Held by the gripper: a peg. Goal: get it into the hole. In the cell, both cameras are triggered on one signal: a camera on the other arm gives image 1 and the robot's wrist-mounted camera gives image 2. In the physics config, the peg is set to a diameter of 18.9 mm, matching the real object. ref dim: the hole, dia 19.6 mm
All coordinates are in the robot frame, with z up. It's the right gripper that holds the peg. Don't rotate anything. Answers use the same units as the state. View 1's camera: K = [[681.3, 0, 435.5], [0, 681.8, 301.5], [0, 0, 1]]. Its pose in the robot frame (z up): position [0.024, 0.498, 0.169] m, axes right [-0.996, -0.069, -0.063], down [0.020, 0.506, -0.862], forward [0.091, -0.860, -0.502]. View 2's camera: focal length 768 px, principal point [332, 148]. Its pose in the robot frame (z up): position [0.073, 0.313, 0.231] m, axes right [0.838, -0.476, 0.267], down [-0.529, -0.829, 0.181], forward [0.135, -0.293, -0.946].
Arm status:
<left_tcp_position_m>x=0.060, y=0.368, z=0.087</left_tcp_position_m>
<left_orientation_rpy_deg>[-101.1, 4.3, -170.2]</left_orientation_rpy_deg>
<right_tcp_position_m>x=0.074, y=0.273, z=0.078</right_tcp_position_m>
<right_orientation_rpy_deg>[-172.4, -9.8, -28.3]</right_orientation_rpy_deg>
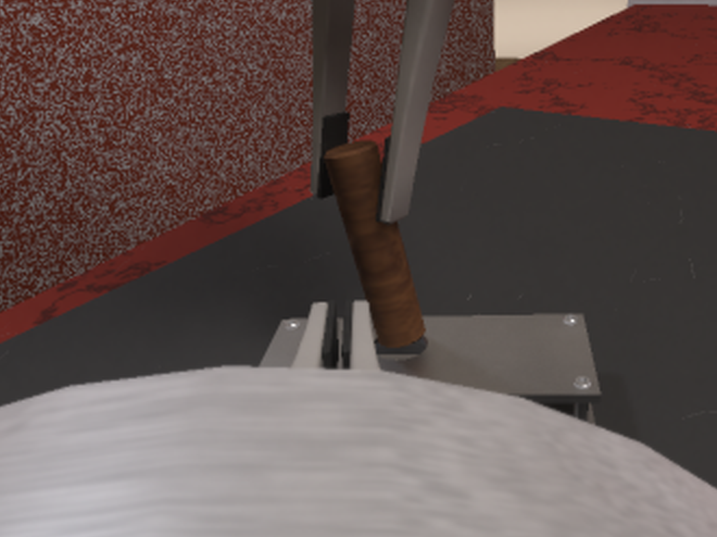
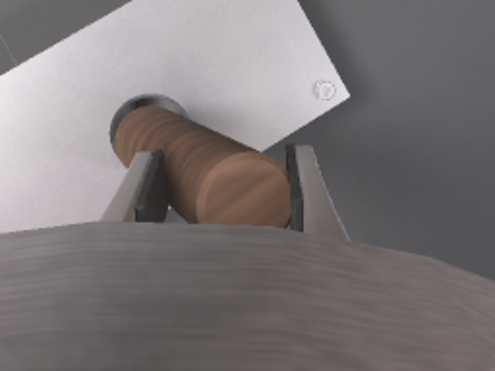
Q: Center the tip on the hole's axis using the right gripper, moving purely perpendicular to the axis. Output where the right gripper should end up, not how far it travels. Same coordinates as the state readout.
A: x=0.075, y=0.274, z=0.078
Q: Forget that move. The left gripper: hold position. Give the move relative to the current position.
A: x=0.000, y=0.000, z=0.000
